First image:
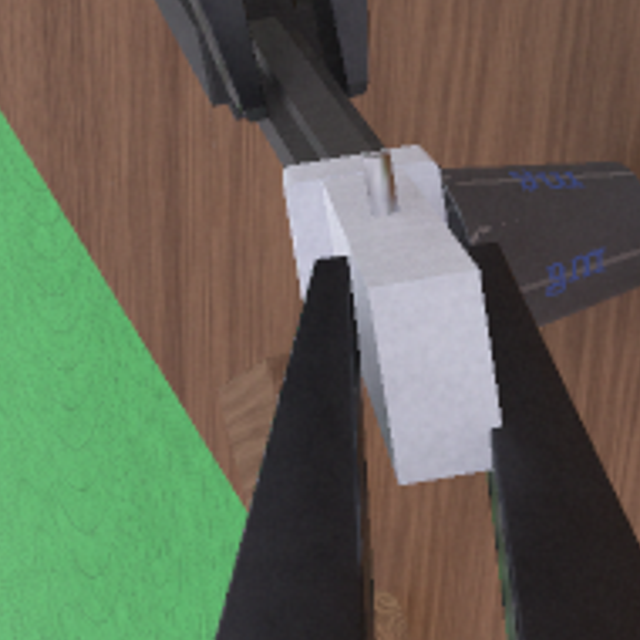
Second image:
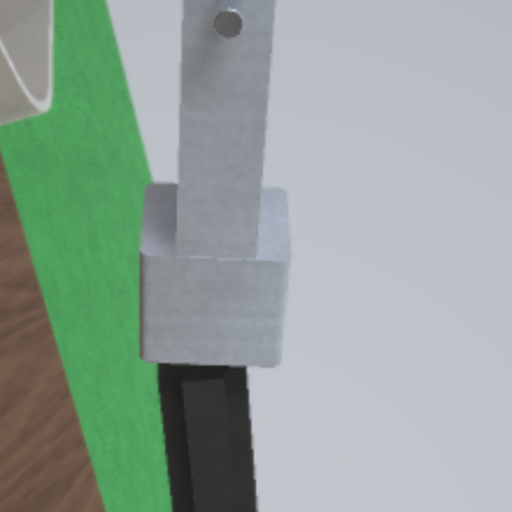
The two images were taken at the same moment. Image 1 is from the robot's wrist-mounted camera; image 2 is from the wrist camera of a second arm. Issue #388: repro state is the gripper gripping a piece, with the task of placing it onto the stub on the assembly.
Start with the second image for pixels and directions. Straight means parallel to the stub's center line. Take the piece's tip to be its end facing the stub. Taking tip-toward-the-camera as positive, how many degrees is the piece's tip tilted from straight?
-15 degrees
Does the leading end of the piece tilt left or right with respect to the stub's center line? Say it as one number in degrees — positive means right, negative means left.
-7
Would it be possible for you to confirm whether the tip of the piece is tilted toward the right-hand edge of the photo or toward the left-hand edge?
It is tilted toward the left-hand edge.
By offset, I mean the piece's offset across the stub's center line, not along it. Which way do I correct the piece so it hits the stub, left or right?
left
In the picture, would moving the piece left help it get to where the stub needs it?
Yes
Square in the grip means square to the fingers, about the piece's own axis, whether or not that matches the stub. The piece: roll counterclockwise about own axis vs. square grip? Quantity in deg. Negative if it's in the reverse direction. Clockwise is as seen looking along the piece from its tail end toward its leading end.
4
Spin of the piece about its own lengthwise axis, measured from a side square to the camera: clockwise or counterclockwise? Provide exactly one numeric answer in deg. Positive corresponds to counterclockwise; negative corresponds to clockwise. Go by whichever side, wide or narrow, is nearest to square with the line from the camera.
1
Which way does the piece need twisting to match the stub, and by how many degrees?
Counterclockwise, 3°
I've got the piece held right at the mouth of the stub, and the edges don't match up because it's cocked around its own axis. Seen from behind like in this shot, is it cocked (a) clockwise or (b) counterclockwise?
a
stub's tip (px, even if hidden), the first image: (366, 207)
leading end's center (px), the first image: (363, 225)
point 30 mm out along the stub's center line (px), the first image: (448, 331)
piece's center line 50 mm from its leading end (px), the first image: (416, 333)
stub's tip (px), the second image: (201, 364)
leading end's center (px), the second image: (210, 327)
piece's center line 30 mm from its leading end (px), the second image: (225, 38)
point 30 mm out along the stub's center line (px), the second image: (172, 64)
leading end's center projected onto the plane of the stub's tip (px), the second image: (213, 363)
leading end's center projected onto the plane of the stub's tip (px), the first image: (353, 211)
